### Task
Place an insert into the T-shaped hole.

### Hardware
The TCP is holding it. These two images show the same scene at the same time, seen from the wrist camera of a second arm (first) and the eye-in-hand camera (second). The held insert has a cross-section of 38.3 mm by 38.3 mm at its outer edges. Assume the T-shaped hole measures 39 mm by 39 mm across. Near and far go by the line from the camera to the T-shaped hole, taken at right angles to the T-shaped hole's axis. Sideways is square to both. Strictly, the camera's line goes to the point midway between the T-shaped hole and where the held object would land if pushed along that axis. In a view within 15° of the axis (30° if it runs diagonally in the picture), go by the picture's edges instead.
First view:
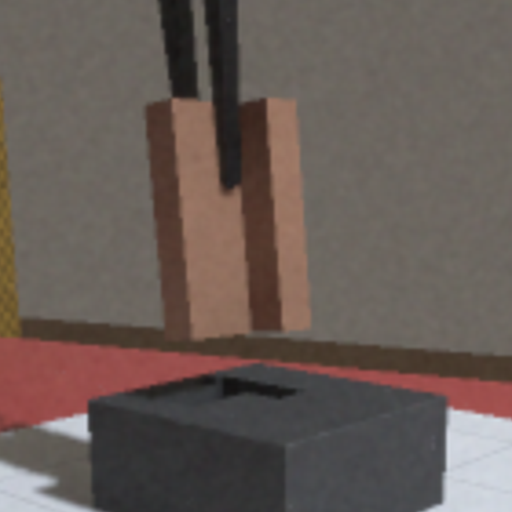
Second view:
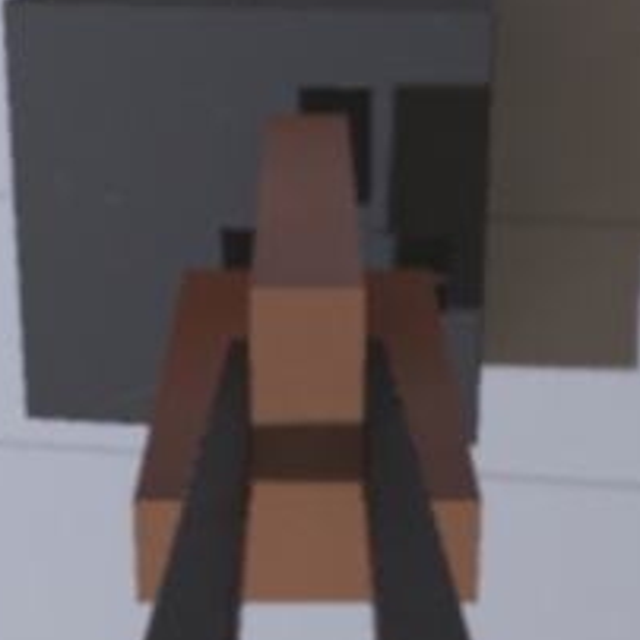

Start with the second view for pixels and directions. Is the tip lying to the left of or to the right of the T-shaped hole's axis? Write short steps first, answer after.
Tip at (307, 233), T-shaped hole at (334, 200)
Gap along the axis ≈ 18.9 mm
Pushed straight in, it lands at (321, 200)
Its miss has a component of 11.8 px to the left
Scale that way ≈ 5.93 px/mm
Offset = 11.8 / 5.93 = 2.0 mm
=> left
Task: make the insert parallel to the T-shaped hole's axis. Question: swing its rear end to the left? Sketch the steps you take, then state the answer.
Tip at (307, 233)
50 mm back along its center line: (307, 376)
If it were straight, that would be at (254, 358)
The difference has a component of 55.4 px to the right
At about 8.28 px/mm, that's 55.4 / 8.28 = 6.7 mm
Its rear end leans asin(6.7 / 50) = 8° that way, so its tip points to the left
=> yes
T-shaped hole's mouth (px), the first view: (220, 393)
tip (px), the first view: (224, 334)
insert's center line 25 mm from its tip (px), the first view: (217, 253)
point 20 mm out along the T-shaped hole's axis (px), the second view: (320, 236)
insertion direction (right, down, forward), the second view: [0.13, -0.27, 0.96]
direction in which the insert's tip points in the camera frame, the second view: [0.00, -0.31, 0.95]
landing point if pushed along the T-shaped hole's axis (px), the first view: (225, 393)
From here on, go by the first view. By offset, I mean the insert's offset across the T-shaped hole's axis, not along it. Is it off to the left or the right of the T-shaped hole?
right
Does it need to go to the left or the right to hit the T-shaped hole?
left
